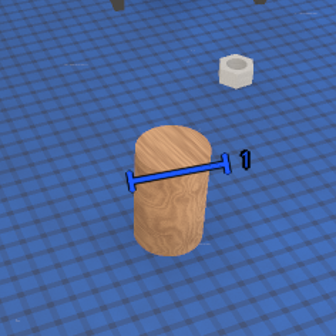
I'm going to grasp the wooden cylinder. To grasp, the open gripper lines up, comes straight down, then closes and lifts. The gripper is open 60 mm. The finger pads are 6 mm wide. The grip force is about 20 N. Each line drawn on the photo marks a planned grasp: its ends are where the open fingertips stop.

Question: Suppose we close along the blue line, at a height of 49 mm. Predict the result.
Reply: It's held firmly, and lifts cleanly.
